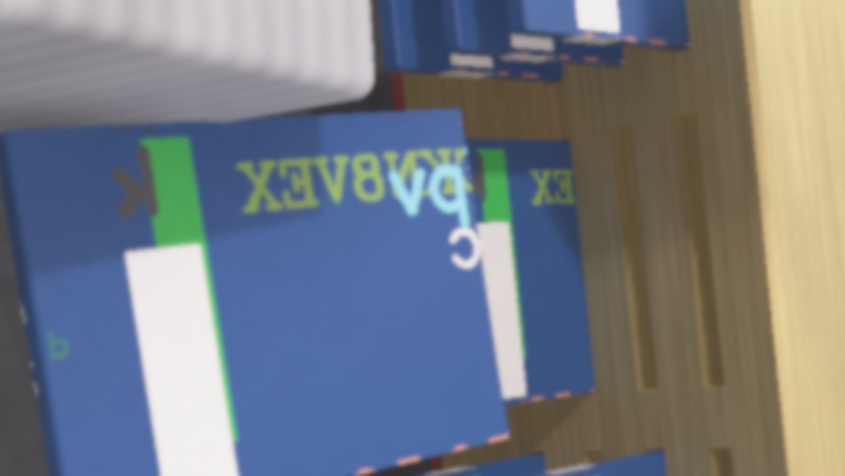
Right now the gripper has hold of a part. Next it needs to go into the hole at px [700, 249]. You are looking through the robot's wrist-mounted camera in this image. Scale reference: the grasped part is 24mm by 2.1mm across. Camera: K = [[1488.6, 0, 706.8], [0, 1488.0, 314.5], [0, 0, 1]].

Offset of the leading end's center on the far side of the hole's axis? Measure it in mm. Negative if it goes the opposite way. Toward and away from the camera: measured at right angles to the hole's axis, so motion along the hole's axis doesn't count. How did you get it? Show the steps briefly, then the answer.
Leading end at (477, 274), hole at (700, 249)
Gap along the axis ≈ 28.5 mm
Pushed straight in, it lands at (727, 258)
Its miss has a component of 26.6 px to the near side
Scale that way ≈ 8.67 px/mm
Offset = 26.6 / 8.67 = 3.1 mm
=> -3.1

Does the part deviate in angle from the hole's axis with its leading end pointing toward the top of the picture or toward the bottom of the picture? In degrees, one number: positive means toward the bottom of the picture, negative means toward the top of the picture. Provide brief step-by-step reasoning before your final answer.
Leading end at (477, 274)
30 mm back along its center line: (66, 334)
If it were straight, that would be at (79, 300)
The difference has a component of 33.4 px toward the bottom of the picture
At about 17.21 px/mm, that's 33.4 / 17.21 = 1.9 mm
Its tail end leans asin(1.9 / 30) = 4° that way, so its leading end points toward the top of the picture
=> -4

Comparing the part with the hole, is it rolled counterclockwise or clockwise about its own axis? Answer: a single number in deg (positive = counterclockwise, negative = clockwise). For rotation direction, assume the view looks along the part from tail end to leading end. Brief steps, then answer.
Across its leading end, its midline runs from (452, 111) to (502, 437)
Matched to the hole, that would run from (452, 111) to (502, 437)
So it's rolled about 0°
=> 0

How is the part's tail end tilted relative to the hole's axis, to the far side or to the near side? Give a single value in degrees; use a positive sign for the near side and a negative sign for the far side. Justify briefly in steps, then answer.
Leading end at (477, 274)
30 mm back along its center line: (66, 334)
If it were straight, that would be at (79, 300)
The difference has a component of 17.4 px to the far side
At about 8.32 px/mm, that's 17.4 / 8.32 = 2.1 mm
Its tail end leans asin(2.1 / 30) = 4° that way, so its leading end points to the near side
=> -4

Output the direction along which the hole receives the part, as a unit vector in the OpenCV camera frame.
[0.65, -0.07, 0.76]

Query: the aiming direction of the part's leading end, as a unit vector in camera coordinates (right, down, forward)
[0.69, -0.14, 0.71]

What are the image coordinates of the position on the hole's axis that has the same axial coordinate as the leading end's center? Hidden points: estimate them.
(449, 263)
